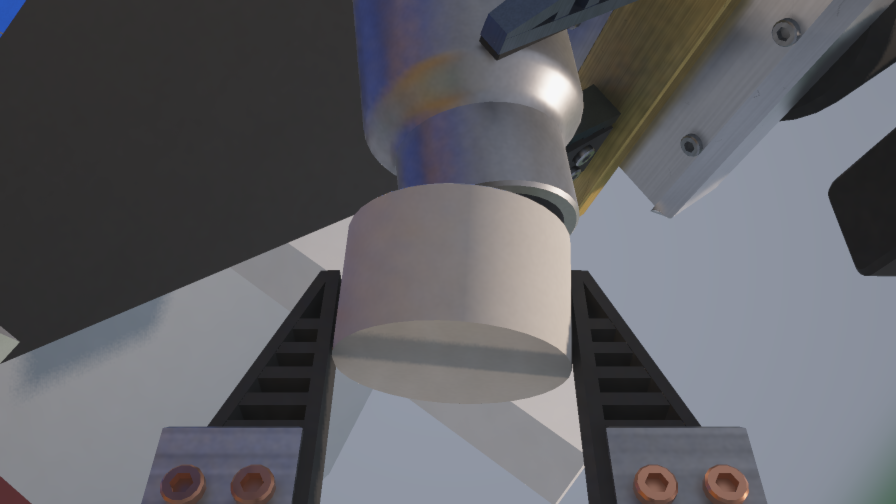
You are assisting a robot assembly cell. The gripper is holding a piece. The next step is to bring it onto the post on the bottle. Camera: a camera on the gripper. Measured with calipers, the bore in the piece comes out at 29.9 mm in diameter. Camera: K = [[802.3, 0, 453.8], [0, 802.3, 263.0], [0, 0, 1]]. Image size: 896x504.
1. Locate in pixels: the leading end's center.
(458, 242)

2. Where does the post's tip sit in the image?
(492, 232)

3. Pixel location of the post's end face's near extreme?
(486, 187)

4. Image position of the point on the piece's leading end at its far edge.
(467, 289)

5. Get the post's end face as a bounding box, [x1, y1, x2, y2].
[407, 185, 576, 272]

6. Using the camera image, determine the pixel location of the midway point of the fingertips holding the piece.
(454, 284)

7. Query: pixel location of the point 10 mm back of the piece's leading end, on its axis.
(455, 303)

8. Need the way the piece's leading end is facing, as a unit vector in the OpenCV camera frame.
[0.06, -0.89, 0.46]

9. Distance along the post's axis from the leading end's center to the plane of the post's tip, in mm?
5 mm

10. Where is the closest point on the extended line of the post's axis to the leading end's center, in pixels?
(496, 258)

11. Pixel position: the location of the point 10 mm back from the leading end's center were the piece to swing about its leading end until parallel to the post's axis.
(467, 302)

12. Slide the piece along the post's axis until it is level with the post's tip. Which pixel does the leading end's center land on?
(455, 216)

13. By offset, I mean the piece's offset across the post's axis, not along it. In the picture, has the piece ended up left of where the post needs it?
Yes

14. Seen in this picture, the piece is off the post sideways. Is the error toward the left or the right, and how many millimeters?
Toward the left, 5 mm

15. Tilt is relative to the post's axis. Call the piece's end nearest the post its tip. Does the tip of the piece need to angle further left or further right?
Further left

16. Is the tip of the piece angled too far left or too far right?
Too far right

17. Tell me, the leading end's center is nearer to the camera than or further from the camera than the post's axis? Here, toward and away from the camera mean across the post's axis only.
nearer

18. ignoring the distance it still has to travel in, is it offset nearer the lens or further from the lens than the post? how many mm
nearer the lens, 7 mm
